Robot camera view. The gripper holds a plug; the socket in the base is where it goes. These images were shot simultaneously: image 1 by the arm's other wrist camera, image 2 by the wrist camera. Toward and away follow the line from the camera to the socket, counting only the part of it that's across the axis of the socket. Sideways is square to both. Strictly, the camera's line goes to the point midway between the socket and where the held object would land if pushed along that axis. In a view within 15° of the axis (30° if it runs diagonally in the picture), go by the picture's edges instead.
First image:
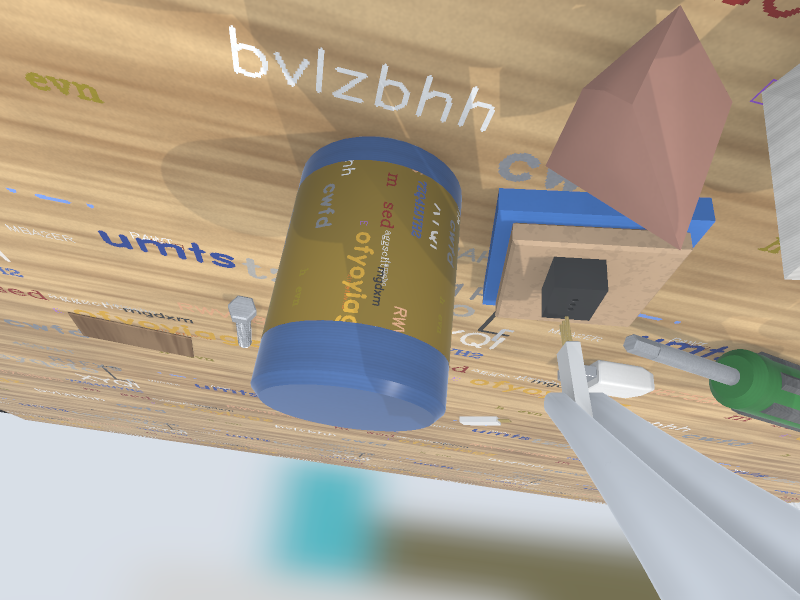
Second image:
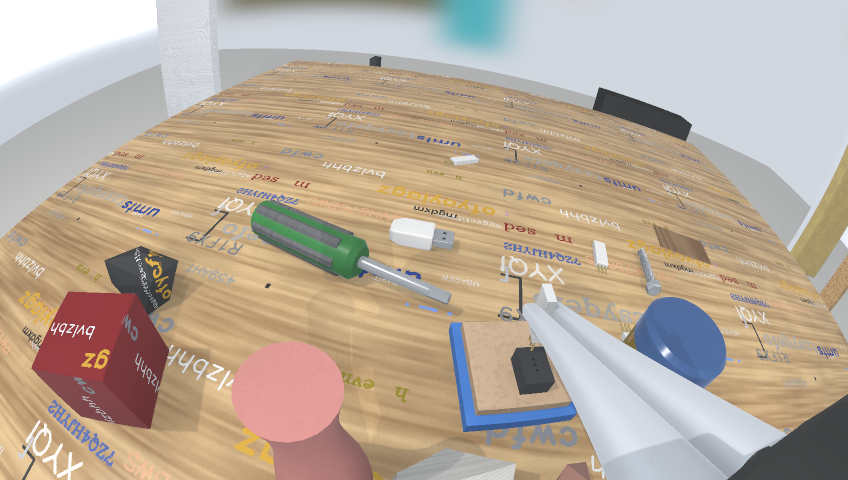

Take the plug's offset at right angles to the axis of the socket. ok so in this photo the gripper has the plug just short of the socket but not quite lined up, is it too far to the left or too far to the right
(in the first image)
too far to the left
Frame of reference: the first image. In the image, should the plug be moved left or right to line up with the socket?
Right
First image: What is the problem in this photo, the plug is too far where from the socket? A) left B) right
A
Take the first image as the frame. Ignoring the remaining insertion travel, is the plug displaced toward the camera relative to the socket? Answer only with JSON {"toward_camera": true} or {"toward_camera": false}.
{"toward_camera": false}
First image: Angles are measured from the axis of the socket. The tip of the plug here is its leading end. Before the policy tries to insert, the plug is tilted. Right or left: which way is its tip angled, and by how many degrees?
Left, 6.7 degrees
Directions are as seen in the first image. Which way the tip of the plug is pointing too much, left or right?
It points too much to the left.
